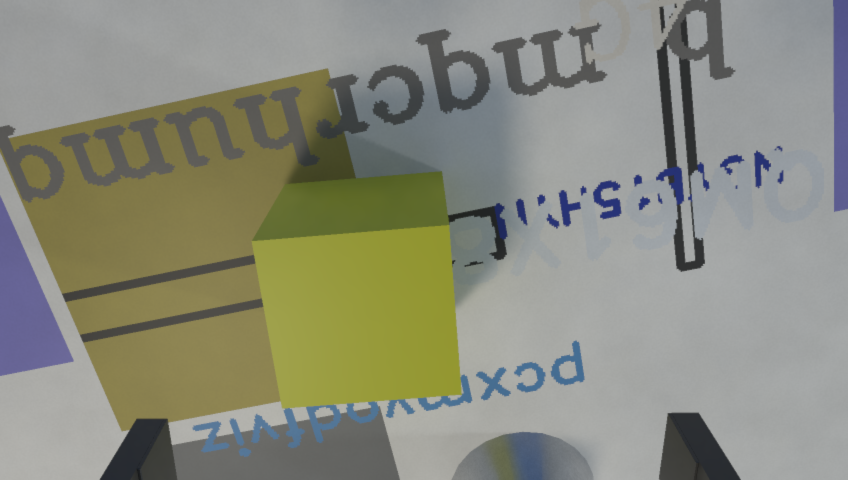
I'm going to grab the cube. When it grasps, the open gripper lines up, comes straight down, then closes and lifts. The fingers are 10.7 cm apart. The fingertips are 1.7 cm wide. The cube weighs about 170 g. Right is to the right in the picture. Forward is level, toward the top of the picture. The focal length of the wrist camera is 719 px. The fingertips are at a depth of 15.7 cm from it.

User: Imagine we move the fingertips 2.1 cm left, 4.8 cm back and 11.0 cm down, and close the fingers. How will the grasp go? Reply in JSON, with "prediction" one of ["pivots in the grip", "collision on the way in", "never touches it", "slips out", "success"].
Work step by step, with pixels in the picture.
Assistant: Open fingertips: (223, 373) and (501, 370)
Their height above the table: 1.4 cm
Way in: clear.
Between the pads: nothing. They close 0.5 cm to the side of it.
Answer: {"prediction": "never touches it"}
